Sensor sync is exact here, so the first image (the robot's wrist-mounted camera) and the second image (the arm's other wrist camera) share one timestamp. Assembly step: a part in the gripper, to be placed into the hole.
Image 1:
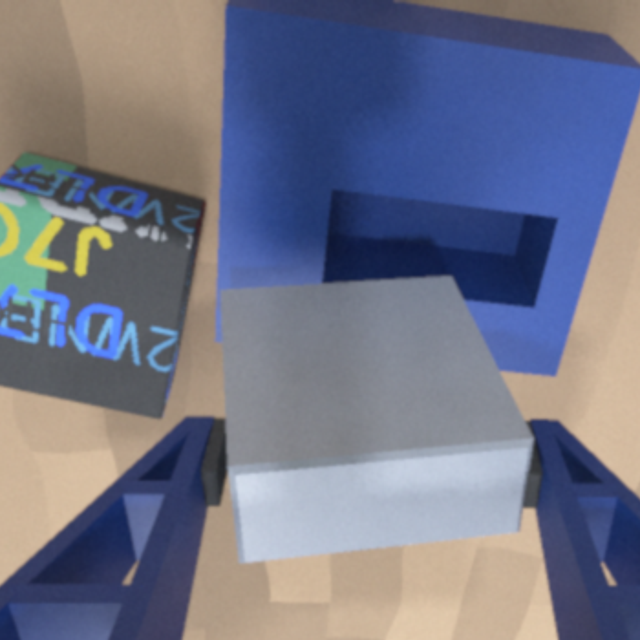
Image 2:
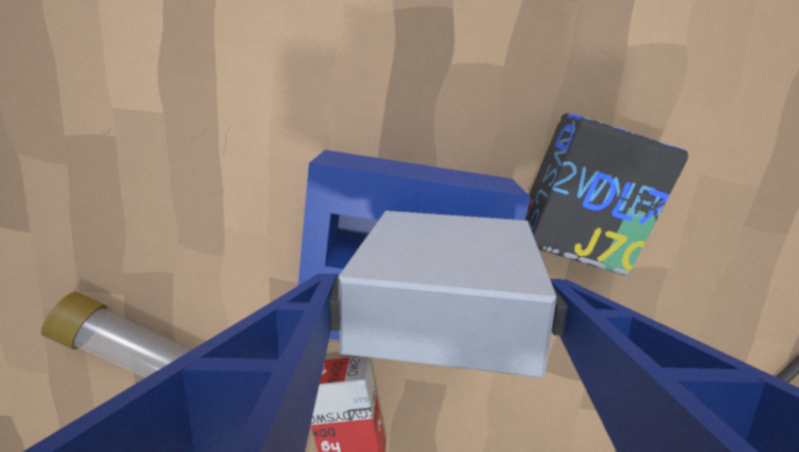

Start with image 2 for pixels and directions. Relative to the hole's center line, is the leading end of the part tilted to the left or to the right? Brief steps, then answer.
Leading end at (453, 242)
50 mm back along its center line: (443, 312)
If it were straight, that would be at (470, 316)
The difference has a component of 27.6 px to the left
At about 4.28 px/mm, that's 27.6 / 4.28 = 6.4 mm
Its rear end leans asin(6.4 / 50) = 7° that way, so its leading end points to the right
So: Right
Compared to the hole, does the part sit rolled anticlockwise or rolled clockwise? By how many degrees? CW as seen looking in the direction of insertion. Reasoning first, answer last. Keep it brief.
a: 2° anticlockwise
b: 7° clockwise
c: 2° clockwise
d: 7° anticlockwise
Across its leading end, its midline runs from (388, 237) to (520, 248)
Matched to the hole, that would run from (389, 230) to (519, 255)
So it's rolled about 7° anticlockwise
So: d
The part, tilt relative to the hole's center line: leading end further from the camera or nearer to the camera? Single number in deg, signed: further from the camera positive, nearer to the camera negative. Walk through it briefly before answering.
If it were straight, the part would be seen about 21° from end-on
It's seen about 19° from end-on
Its rear end leans 21 - 19 = 2° nearer to the camera, so its leading end points further from the camera
So: 2
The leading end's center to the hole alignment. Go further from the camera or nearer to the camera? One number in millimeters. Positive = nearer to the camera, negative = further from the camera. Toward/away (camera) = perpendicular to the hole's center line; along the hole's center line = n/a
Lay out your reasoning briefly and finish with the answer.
Image 2: leading end at (453, 242), hole at (390, 249)
Image 1: leading end at (338, 323), hole at (438, 251)
Let g be the gap along the axis, d the offset away from image 2's camera, and s the offset to the right in image 2
s ≈ 22.4 mm
In image 2 it looks -5.0 mm out along the axis: 0.36 g + 0.92 d - 0.17 s = -5.0
In image 1 it looks 9.9 mm out along the axis: 0.42 g - 0.9 d - 0.15 s = 9.9
Solving: g = 15.7 mm, d = -7.4 mm
So: -7.4
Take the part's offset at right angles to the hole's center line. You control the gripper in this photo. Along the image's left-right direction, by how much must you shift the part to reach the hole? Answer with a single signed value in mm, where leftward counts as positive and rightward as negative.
+22.4 mm
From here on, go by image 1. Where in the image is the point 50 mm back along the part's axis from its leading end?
(377, 474)
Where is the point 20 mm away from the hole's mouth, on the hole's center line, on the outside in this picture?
(447, 293)
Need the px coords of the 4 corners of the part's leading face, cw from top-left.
(225, 291), (445, 278), (440, 352), (233, 368)
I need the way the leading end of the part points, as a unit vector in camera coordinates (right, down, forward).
[-0.19, -0.59, 0.78]
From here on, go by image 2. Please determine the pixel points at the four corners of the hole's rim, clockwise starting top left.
(330, 212), (459, 232), (448, 285), (324, 266)
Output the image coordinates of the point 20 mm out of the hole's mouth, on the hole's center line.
(388, 271)
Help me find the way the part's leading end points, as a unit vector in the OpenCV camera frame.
[0.16, -0.29, 0.94]
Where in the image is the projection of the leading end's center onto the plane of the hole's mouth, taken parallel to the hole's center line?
(449, 228)
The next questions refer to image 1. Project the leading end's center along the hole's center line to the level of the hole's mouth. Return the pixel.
(338, 290)
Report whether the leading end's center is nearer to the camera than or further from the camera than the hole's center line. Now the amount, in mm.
Further, 7.0 mm
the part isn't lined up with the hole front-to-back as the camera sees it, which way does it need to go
forward, toward the camera
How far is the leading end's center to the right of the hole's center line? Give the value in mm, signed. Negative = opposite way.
-22.6
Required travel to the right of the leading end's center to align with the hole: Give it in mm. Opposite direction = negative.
22.6
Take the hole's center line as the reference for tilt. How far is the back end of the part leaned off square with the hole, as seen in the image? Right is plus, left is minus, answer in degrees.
7°
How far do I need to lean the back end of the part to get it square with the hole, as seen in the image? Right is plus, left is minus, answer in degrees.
-7°
